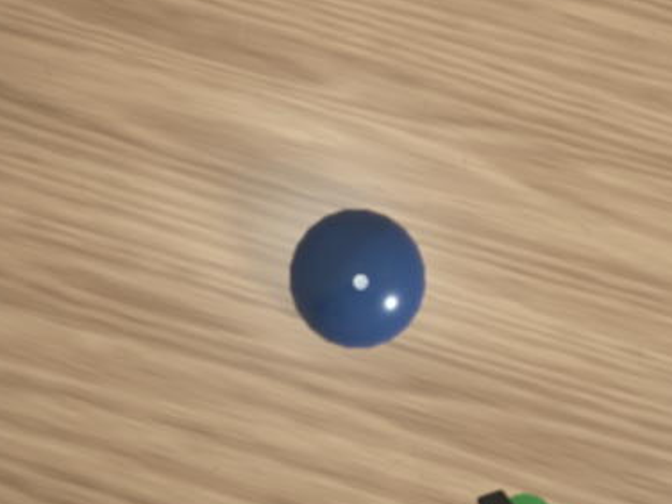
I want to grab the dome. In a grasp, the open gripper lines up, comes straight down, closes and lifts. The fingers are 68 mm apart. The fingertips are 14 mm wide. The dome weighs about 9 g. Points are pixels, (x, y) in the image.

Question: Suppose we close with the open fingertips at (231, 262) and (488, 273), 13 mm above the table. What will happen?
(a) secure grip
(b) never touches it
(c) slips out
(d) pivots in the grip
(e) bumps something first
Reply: c
